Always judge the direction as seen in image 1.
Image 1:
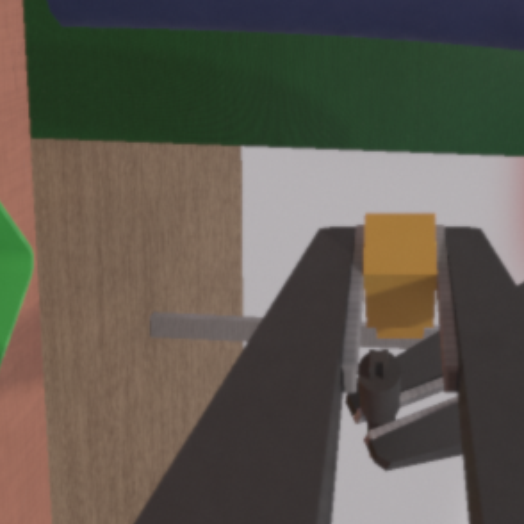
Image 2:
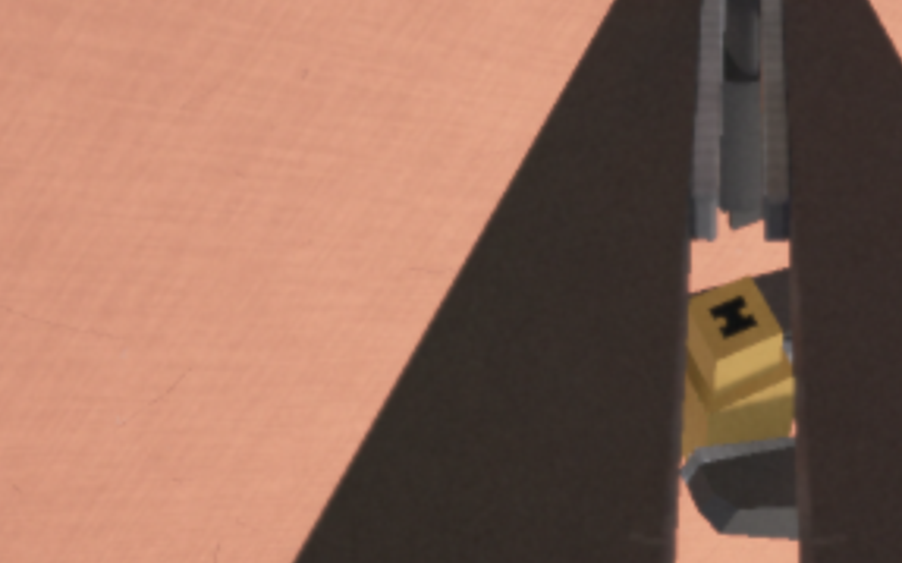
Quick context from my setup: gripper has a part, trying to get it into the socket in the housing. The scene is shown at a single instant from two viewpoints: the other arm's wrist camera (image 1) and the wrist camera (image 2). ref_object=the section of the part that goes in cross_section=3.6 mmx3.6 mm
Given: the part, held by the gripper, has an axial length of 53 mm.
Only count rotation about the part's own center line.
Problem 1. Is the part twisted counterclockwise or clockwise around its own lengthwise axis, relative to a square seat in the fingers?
clockwise
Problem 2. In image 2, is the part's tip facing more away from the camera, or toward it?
away
